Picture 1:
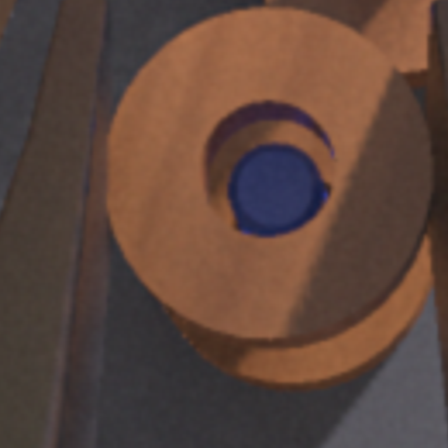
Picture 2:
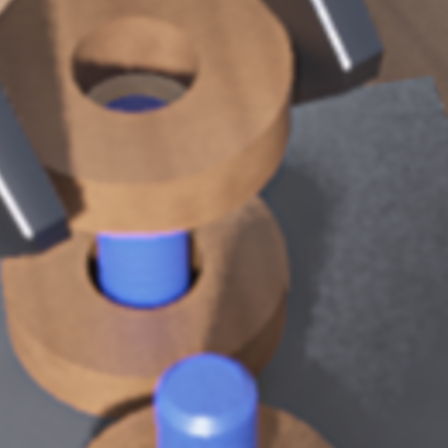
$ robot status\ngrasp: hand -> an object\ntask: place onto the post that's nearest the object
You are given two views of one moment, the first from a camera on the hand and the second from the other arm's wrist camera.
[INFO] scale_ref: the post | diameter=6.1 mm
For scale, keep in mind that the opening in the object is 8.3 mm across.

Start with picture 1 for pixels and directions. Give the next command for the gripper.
It's lined up and straight, so slide it straight on.
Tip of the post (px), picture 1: [274, 188]
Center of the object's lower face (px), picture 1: [273, 185]
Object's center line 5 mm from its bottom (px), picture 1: [267, 169]
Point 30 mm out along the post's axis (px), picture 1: [231, 69]
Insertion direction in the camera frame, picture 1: [0.08, 0.41, 0.91]
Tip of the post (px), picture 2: [136, 122]
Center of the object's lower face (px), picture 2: [138, 120]
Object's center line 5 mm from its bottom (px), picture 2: [135, 67]
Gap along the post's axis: 0.2 mm
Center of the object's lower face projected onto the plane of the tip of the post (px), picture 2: [138, 123]
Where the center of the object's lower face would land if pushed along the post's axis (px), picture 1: [273, 186]
